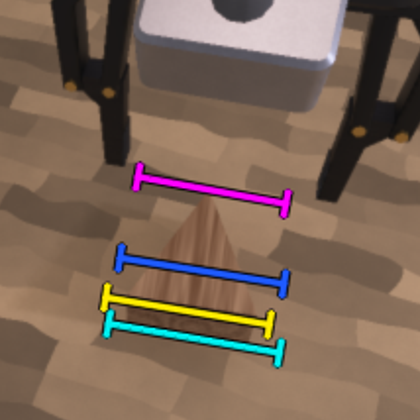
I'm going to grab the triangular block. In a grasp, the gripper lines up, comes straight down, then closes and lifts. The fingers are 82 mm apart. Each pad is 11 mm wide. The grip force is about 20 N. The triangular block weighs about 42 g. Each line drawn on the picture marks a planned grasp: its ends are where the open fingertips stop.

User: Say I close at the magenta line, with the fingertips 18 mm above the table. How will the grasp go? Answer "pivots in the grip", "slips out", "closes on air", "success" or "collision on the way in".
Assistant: closes on air
